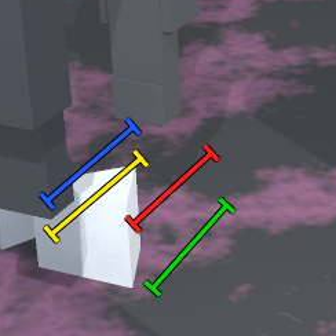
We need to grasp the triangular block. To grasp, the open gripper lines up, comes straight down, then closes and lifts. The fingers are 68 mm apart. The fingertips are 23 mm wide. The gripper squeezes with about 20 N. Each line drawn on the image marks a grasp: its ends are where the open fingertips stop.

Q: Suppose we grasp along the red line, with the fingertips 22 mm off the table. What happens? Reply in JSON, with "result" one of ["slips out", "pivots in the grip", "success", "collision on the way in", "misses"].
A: {"result": "collision on the way in"}
